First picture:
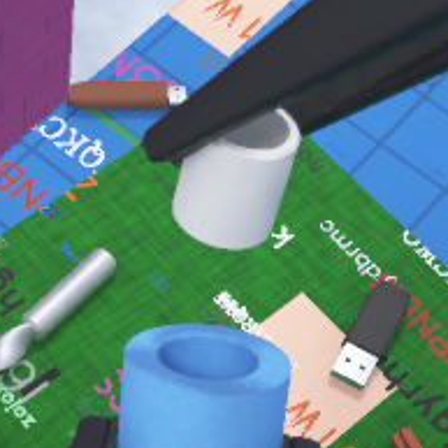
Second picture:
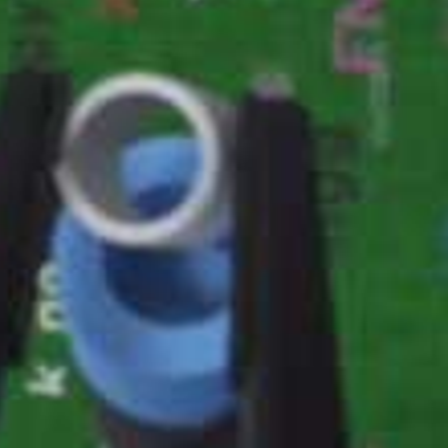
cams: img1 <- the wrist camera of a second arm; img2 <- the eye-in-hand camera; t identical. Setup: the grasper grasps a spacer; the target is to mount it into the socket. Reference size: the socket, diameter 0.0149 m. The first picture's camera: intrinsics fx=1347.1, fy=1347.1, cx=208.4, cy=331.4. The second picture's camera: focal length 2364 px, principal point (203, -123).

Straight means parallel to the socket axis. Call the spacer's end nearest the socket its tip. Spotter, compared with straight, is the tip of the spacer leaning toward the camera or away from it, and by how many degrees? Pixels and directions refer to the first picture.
Away from the camera, 19°
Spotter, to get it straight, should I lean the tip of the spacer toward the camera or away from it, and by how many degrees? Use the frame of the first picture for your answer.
Toward the camera, 19°
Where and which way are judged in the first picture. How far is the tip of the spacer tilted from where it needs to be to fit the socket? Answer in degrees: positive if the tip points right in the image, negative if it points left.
-8°
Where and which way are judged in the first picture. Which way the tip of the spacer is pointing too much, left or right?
It points too much to the left.
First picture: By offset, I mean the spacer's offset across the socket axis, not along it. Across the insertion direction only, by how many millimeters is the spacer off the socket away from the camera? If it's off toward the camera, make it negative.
+2 mm
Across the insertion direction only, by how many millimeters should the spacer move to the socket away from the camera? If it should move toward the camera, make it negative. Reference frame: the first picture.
-2 mm
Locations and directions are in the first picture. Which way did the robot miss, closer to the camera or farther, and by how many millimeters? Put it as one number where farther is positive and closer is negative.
+2 mm
